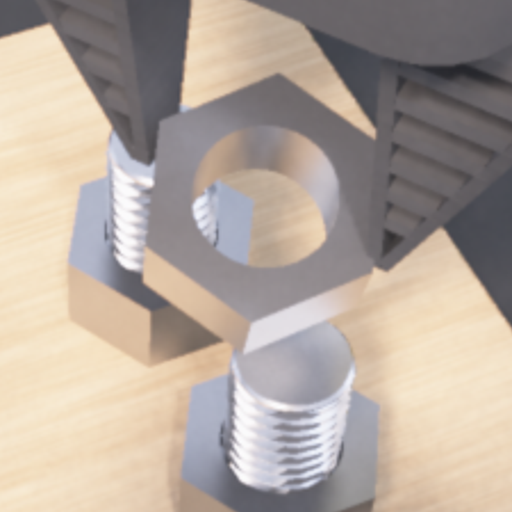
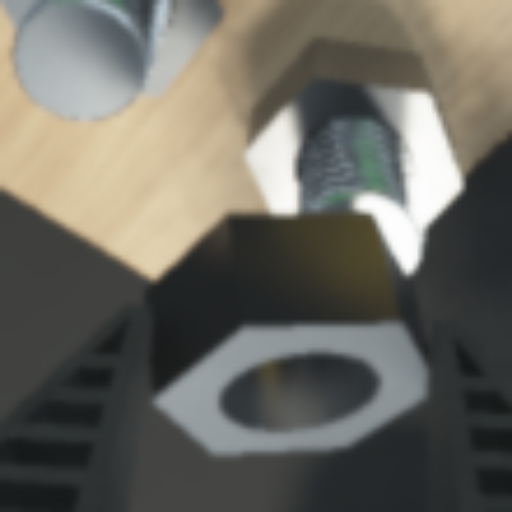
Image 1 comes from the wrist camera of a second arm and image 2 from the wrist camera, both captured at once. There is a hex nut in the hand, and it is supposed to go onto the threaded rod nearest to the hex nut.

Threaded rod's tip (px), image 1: (293, 358)
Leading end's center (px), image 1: (255, 235)
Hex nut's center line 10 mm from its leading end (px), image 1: (263, 207)
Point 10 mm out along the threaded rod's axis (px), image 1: (301, 308)
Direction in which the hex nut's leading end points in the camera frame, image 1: [0.00, 0.17, 0.99]
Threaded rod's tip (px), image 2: (357, 248)
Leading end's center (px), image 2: (281, 283)
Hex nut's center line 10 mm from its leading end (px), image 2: (294, 364)
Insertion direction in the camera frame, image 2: [0.11, -0.69, 0.71]
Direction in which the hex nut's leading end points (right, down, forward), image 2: [-0.09, -0.88, 0.46]
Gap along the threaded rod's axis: 13.7 mm
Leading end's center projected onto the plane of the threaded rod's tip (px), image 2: (286, 214)
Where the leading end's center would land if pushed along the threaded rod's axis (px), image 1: (248, 306)

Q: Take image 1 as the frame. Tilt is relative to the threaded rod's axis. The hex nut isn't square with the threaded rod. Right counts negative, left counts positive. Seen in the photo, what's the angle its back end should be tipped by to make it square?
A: 3°

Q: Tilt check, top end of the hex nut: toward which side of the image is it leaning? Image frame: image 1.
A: Right

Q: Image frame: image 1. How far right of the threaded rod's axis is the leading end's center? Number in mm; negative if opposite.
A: -6.5

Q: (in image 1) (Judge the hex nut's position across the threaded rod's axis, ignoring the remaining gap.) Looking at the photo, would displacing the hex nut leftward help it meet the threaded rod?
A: No

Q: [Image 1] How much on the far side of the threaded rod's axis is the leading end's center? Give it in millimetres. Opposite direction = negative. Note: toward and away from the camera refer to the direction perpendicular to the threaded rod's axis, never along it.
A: 7.2

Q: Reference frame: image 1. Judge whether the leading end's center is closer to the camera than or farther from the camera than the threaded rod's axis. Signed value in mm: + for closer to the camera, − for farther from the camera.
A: -7.2

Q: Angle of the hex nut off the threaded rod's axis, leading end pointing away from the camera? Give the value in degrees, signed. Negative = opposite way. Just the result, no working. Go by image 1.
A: 22

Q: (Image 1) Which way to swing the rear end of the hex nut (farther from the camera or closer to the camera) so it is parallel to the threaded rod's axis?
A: Farther

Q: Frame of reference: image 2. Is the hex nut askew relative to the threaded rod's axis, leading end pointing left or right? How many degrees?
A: 10° left

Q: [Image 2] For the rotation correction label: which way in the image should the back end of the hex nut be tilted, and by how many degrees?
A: Left, 10°
